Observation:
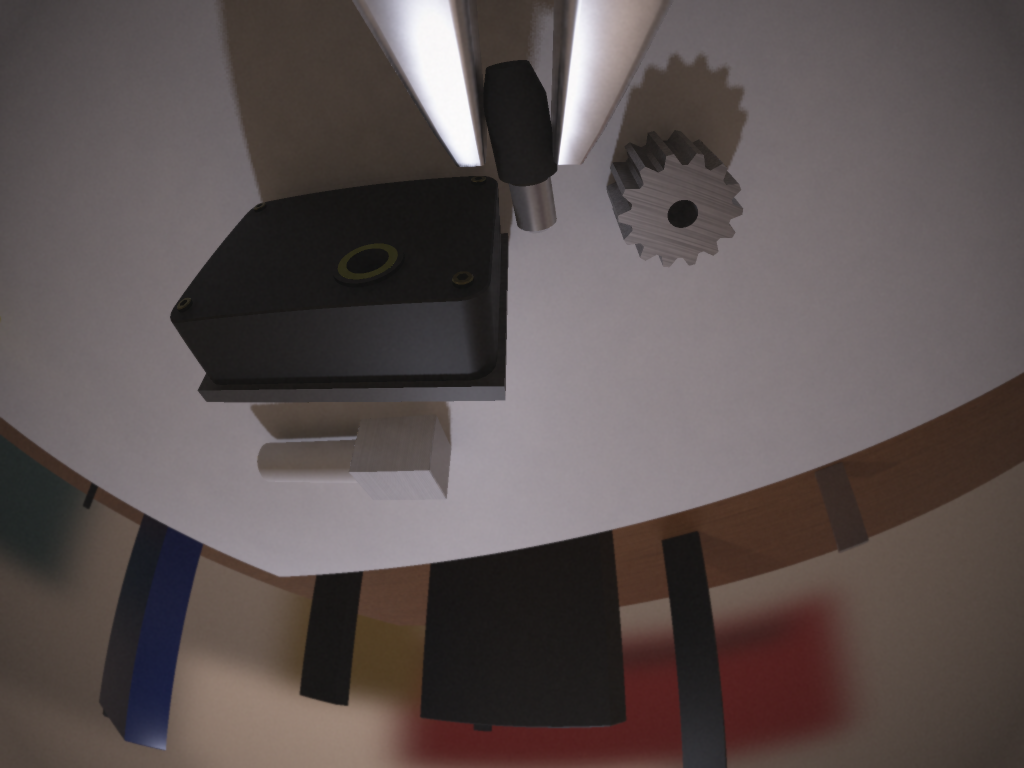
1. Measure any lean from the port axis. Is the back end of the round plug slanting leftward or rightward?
It slants leftward.
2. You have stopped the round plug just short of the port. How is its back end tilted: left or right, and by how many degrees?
Left, 8°
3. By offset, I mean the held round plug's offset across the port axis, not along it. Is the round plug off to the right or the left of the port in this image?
The right
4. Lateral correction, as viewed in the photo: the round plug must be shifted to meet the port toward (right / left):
Left
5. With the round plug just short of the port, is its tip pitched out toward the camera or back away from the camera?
Out toward the camera
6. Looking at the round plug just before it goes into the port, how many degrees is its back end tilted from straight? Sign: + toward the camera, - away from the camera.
-2°
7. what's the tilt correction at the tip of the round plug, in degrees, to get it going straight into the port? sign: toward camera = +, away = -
-2°
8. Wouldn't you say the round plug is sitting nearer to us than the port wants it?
No
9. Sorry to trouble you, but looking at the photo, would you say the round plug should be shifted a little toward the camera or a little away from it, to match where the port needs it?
toward
